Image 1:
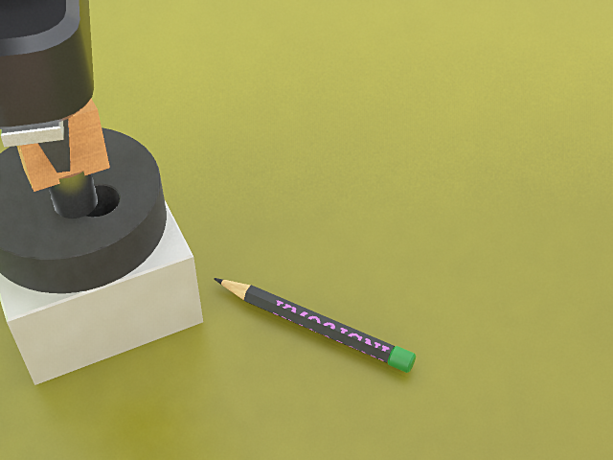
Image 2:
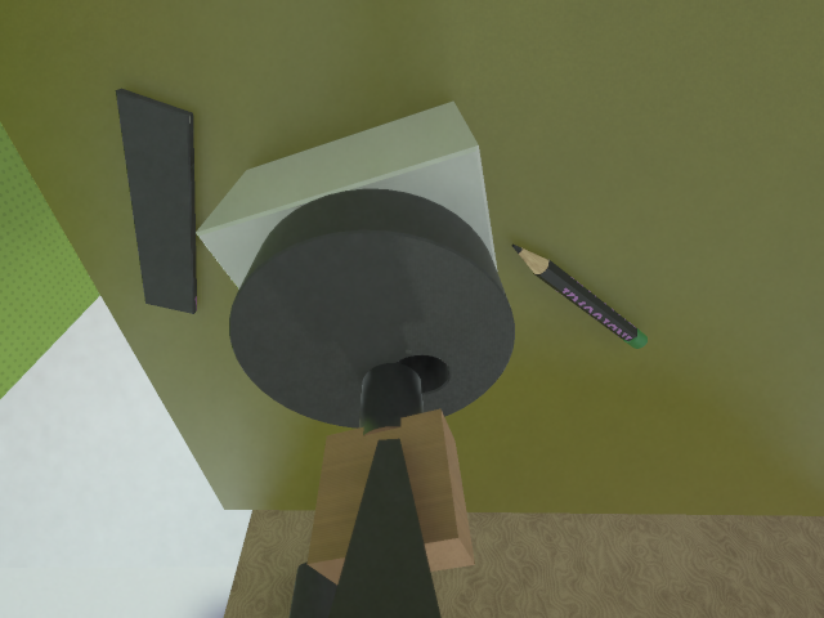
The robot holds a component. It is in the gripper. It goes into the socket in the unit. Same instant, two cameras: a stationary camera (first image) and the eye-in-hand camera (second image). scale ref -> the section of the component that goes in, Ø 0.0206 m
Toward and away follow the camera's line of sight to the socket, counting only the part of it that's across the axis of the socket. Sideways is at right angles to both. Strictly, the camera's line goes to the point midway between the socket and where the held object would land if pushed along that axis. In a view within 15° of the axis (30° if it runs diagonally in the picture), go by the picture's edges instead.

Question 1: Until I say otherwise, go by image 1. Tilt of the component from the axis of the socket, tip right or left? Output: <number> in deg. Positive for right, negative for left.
-1
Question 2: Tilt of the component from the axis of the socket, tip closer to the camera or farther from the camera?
Closer
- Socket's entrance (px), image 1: [97, 199]
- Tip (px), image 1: [76, 204]
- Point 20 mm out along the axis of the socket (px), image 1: [89, 170]
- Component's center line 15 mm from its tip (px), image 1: [70, 180]
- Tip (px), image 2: [391, 382]
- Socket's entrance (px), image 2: [419, 376]
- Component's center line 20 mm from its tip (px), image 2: [392, 431]
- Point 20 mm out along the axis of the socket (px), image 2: [423, 427]
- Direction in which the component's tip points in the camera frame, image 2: [-0.03, -0.61, 0.79]
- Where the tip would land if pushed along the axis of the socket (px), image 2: [391, 380]
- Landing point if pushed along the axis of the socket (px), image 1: [76, 205]
